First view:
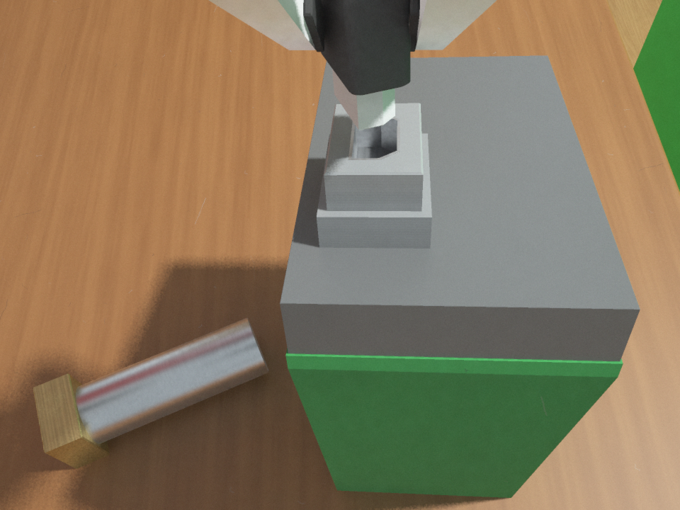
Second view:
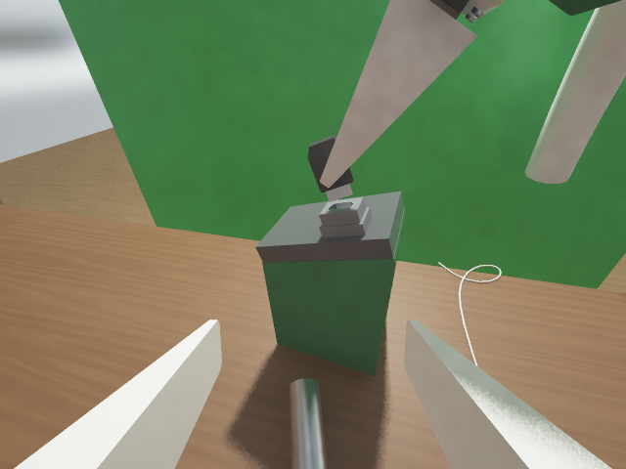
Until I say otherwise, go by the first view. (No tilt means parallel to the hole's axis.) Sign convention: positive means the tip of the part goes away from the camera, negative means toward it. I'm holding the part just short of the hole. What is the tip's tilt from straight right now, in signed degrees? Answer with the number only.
-2
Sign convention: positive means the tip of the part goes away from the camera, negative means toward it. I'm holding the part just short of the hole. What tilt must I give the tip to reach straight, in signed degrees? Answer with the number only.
2
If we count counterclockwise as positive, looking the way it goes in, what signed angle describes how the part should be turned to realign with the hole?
-21°
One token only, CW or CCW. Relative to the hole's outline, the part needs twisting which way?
CW
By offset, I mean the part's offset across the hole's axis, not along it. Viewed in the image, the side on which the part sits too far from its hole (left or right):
Left
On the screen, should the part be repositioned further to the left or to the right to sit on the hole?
It should be repositioned further to the right.
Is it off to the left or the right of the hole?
left
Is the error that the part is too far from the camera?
No
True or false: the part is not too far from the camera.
True
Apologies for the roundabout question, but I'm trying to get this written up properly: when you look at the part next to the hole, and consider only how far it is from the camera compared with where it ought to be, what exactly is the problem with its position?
It's too close to the camera
